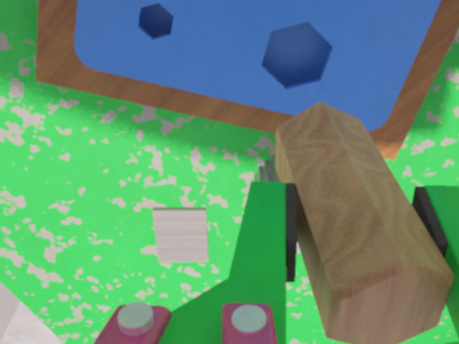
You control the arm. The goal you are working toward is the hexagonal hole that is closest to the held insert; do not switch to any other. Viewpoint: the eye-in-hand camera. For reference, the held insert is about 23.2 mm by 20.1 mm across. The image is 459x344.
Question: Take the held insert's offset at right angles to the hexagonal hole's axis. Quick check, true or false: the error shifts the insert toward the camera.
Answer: False

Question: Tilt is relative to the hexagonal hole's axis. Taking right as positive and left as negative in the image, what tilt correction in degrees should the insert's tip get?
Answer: 7°

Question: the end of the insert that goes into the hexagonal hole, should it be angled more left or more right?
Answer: right

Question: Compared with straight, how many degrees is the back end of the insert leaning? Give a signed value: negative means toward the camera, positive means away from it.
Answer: +6°

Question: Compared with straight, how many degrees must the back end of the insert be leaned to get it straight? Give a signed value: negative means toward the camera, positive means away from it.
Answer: -6°

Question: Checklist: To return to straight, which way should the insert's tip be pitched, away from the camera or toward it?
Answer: The tip should be pitched 6° away from the camera.

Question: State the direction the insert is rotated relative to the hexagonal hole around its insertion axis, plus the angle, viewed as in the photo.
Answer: counterclockwise, 15°

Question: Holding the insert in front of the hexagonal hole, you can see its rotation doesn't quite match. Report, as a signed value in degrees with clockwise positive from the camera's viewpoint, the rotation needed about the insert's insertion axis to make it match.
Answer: +15 degrees
